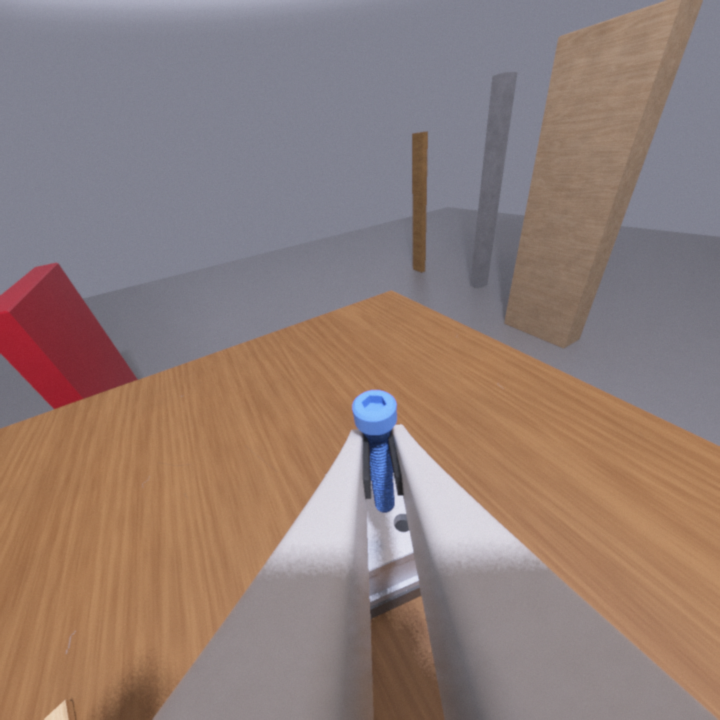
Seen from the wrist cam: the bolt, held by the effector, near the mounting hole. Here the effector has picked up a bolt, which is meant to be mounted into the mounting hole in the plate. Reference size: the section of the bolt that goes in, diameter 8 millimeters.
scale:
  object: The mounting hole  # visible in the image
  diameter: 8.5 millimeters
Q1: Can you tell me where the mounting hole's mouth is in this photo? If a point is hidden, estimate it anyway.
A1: (402, 522)
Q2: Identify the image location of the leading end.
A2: (384, 503)
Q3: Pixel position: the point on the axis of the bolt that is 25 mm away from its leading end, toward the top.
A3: (380, 462)
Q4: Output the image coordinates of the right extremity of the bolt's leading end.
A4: (395, 502)
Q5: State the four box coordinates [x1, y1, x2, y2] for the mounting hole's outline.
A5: [393, 513, 412, 532]
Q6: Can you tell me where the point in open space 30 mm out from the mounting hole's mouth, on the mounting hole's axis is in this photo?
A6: (400, 484)
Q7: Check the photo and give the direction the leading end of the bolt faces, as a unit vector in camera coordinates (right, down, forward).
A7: [0.11, 0.81, 0.57]
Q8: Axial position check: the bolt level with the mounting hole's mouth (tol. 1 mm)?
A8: No
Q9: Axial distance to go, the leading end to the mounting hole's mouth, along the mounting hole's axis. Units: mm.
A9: 28.6 mm
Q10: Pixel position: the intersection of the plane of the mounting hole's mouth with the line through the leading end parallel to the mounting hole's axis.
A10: (388, 538)
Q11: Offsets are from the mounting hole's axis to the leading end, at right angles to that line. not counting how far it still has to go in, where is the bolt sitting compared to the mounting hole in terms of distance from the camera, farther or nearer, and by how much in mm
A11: nearer, 6.7 mm
